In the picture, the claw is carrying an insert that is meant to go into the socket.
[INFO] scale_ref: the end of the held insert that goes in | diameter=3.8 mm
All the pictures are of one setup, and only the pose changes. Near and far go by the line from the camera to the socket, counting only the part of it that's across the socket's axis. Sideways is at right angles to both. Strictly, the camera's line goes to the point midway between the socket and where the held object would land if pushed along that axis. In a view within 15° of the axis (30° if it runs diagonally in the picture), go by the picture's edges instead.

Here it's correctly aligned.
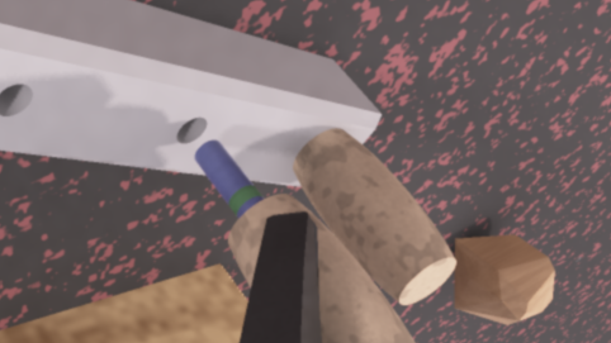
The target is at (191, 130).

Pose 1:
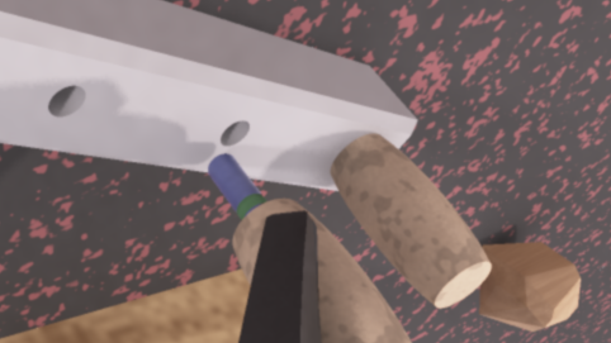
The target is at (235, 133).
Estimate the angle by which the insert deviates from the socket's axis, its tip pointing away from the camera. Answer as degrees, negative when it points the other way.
9.1

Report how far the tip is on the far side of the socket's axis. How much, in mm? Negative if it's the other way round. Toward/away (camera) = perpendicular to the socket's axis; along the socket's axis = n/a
0.2

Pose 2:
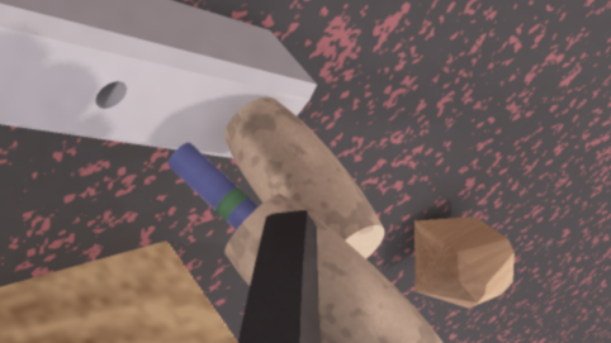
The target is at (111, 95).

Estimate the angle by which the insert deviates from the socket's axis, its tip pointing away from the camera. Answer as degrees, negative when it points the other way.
-13.5

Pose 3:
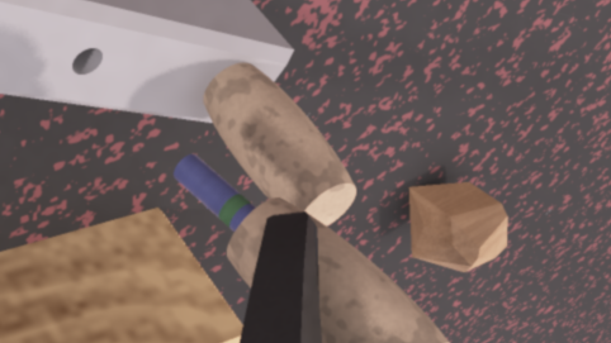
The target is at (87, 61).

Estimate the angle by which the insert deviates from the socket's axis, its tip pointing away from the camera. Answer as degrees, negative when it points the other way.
-4.0

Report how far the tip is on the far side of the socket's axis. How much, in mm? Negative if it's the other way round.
2.0

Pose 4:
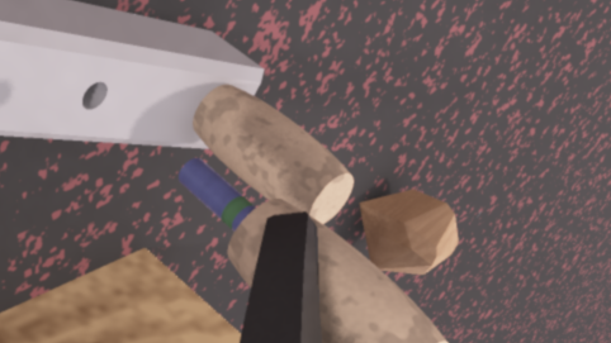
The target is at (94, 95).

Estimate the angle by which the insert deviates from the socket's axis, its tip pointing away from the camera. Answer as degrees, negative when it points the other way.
0.4

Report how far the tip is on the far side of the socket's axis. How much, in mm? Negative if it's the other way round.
-5.4

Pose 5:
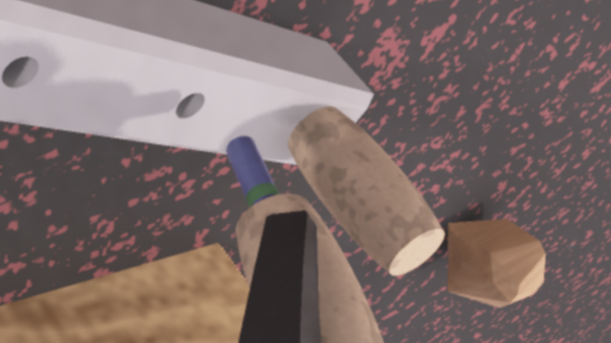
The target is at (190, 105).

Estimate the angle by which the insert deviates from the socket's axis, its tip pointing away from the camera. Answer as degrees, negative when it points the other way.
8.7

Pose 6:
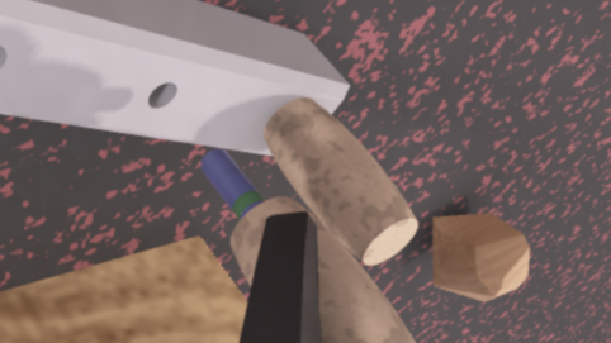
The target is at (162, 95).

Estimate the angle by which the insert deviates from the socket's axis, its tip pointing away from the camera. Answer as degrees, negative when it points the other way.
5.7

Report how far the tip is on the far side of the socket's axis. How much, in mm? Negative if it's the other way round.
-0.1

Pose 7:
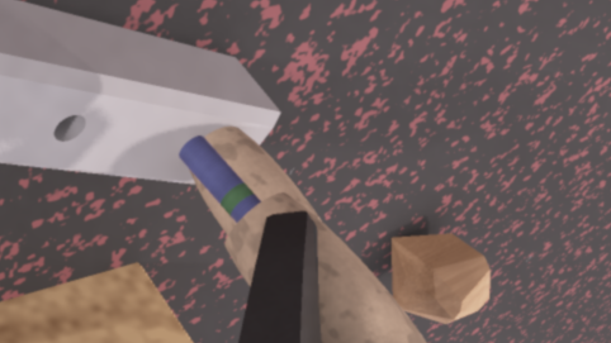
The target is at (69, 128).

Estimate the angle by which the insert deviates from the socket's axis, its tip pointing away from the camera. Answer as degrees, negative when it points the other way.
-9.5
